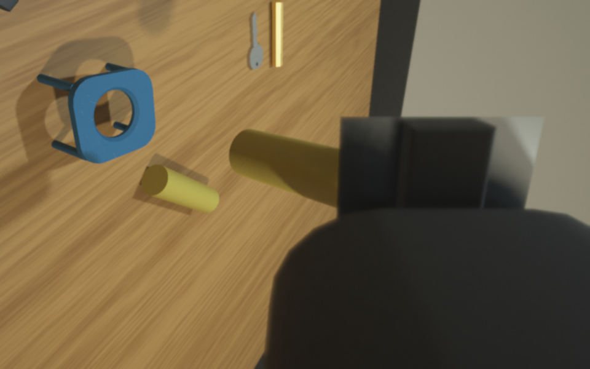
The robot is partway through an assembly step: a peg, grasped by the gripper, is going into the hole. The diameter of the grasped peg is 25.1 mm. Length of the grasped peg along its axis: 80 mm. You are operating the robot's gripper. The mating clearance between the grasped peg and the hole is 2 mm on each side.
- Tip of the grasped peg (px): [247, 152]
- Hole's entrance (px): [117, 114]
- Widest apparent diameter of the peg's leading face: 48 px
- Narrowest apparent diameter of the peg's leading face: 36 px
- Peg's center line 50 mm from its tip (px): [321, 173]
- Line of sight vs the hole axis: 42.3°
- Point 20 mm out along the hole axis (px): [142, 122]
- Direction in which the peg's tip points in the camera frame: [-0.73, -0.23, 0.64]
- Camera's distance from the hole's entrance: 26.2 cm
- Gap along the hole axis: 89 mm
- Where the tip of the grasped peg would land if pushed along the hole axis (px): [125, 113]
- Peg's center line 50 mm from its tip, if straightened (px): [335, 180]
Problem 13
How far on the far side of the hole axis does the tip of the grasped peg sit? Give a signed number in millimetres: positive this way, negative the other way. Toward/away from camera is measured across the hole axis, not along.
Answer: 5
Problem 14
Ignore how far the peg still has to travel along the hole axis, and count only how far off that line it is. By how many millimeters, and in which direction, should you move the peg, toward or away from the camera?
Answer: 5 mm toward the camera
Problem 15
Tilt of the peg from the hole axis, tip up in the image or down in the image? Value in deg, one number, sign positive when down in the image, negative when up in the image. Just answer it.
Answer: 1.3
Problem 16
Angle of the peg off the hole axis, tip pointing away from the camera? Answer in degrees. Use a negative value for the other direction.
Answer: 17.9
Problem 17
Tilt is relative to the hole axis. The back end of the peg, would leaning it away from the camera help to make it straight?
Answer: Yes
